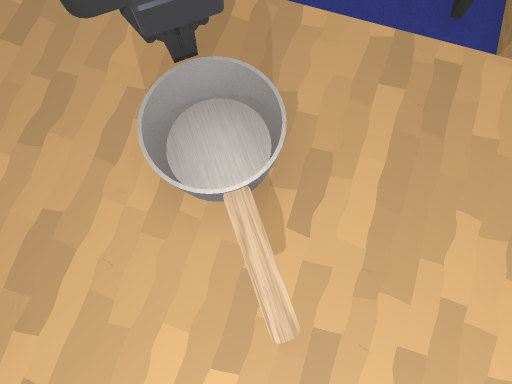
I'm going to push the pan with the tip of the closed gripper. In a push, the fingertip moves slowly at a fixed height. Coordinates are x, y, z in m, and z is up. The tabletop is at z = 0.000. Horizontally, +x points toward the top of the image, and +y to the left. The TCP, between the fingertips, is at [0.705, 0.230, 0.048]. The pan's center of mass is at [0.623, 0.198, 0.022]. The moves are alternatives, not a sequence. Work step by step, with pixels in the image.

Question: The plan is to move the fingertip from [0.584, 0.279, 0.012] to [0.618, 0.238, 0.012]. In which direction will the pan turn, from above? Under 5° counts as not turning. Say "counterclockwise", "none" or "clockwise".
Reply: Center of mass: [219, 146]
Path: [127, 192] to [175, 156]
Looking along the push, its line passes 0.021 m left of the center of mass.
Pushing on the left turns it clockwise.
Answer: clockwise

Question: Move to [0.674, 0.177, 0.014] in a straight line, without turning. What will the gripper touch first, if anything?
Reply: Path of the gripper's tip: [182, 48] to [243, 99]
Height above the table: 0.048 m to 0.014 m
After 0.012 m, a finger hits the pan at [190, 59].
Answer: The pan

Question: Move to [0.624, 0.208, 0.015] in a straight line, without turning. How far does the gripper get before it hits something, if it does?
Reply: Path of the gripper's tip: [182, 48] to [209, 148]
Height above the table: 0.048 m to 0.015 m
After 0.009 m, a finger hits the pan at [190, 59].
Answer: About 0.009 m
